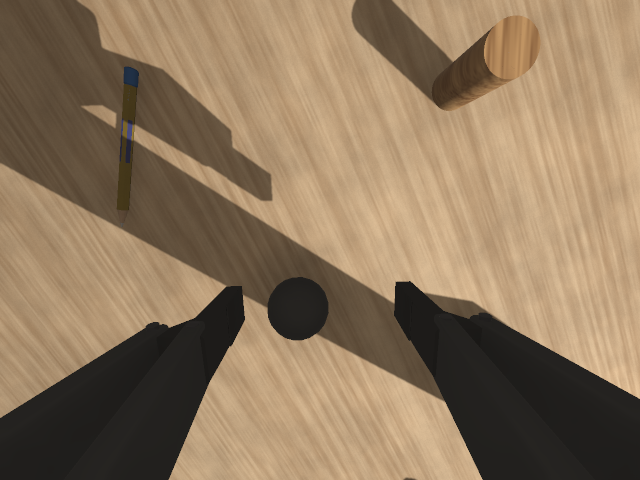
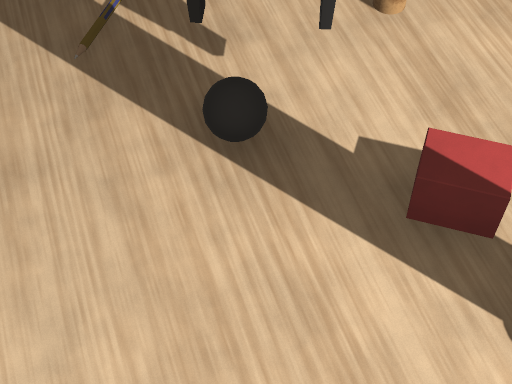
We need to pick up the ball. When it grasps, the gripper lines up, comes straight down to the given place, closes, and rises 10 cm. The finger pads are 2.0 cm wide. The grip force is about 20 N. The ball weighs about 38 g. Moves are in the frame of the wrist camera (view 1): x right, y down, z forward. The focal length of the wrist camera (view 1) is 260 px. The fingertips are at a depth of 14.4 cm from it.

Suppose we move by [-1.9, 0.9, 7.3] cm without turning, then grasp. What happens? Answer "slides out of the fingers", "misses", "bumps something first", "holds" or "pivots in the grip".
holds
